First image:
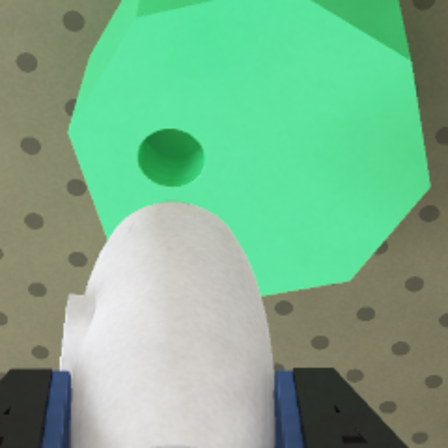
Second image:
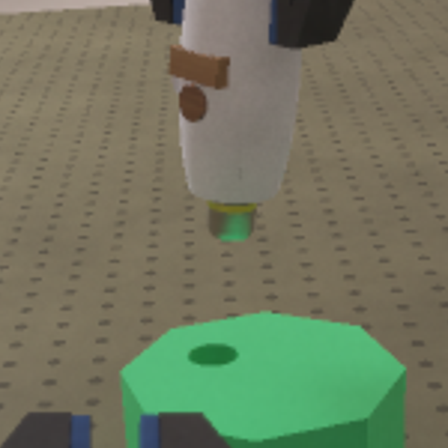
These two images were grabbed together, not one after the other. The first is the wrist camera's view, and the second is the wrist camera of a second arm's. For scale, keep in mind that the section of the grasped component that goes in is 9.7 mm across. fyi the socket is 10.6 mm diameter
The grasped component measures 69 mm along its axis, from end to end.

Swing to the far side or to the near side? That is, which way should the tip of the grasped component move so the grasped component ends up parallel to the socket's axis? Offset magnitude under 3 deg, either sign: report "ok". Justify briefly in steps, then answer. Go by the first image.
If it were straight, the grasped component would be seen about 34° from end-on
It's seen about 30° from end-on
Its tail end leans 34 - 30 = 4° to the near side, so its tip points to the far side
=> near side
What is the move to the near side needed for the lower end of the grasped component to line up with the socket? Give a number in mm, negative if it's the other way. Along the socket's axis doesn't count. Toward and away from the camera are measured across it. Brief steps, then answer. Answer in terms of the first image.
The first image: tip at [172, 224], socket at [171, 158]
The second image: tip at [230, 234], socket at [213, 354]
Let g be the gap along the axis, d the offset away from the first image's camera, and s the offset to the right in the first image
s ≈ 1.5 mm
In the first image it looks 8.8 mm out along the axis: 0.51 g + 0.86 d - 0.01 s = 8.8
In the second image it looks 24.1 mm out along the axis: 0.9 g - 0.28 d - 0.33 s = 24.1
Solving: g = 25.8 mm, d = -5.0 mm
=> -5.0
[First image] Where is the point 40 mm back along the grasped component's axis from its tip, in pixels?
[172, 411]
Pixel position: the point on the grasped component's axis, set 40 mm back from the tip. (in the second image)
[242, 32]
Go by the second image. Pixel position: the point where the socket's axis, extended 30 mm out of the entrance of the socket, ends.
[206, 218]
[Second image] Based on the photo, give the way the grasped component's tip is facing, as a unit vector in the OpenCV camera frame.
[-0.02, 0.90, 0.44]
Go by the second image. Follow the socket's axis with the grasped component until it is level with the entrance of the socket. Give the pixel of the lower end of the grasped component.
[235, 349]
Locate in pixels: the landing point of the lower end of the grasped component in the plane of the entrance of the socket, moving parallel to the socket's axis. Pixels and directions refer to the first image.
[184, 132]
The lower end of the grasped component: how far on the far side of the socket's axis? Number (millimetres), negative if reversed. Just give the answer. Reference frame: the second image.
2.2
